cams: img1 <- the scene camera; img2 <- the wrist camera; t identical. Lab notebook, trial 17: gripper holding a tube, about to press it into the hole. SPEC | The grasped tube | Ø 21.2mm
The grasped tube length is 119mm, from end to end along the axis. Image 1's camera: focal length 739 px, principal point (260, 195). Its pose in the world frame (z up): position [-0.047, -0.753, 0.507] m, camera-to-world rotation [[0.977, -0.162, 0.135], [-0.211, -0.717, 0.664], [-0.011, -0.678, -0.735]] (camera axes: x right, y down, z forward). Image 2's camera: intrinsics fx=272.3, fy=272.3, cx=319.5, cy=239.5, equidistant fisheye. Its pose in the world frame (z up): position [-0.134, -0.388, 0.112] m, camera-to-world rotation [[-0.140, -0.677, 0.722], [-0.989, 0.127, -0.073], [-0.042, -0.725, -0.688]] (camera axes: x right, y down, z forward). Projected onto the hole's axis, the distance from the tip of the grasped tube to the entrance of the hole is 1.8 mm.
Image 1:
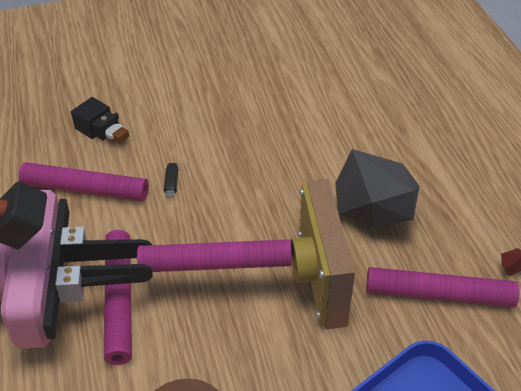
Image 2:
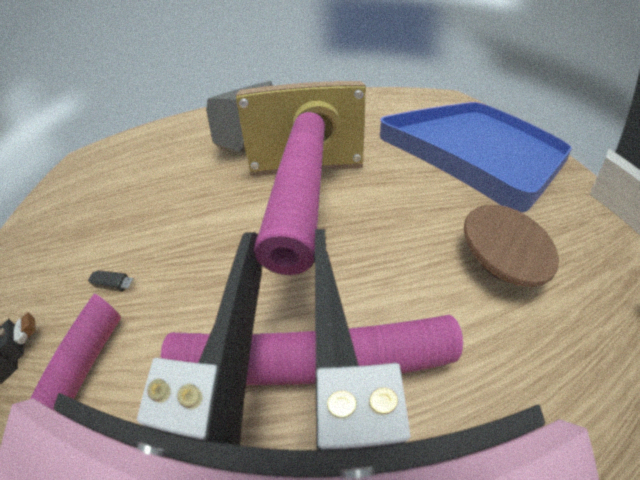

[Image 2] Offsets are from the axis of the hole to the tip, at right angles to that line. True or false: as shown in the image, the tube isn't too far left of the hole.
False
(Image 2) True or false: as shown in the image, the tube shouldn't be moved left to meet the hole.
True
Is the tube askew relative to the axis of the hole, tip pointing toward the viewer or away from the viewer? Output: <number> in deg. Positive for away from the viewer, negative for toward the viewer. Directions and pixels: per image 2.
-1
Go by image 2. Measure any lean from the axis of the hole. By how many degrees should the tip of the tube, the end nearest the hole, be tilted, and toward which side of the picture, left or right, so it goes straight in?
6° to the left
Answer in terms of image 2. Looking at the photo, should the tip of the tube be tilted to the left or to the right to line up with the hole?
To the left.
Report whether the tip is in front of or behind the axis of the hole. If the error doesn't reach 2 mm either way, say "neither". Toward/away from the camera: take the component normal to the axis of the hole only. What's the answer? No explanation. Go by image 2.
In front
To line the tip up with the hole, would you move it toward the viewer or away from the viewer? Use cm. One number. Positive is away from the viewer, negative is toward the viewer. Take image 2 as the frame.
0.4
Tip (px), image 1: (290, 252)
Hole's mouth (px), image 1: (294, 260)
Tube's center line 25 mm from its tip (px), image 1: (258, 254)
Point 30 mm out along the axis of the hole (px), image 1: (256, 265)
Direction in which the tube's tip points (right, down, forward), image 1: [1.00, -0.04, 0.00]
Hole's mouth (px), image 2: (317, 129)
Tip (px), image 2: (309, 126)
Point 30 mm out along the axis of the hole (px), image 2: (320, 146)
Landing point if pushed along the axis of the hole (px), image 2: (309, 125)
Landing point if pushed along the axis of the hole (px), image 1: (292, 252)
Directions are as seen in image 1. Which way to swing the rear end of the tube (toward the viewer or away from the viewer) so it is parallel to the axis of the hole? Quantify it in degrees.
5 degrees toward
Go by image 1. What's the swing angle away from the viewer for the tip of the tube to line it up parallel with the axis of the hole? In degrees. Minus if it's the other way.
5
